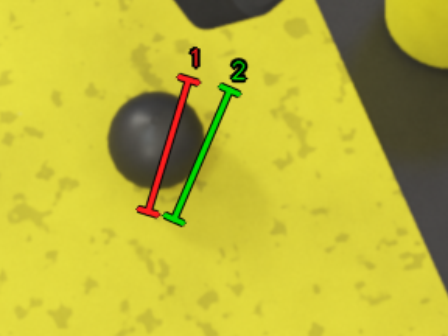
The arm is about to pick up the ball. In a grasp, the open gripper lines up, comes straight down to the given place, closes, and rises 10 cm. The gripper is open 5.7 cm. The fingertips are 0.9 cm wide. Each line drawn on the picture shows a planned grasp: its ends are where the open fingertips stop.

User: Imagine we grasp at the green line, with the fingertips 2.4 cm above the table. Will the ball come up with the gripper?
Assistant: No
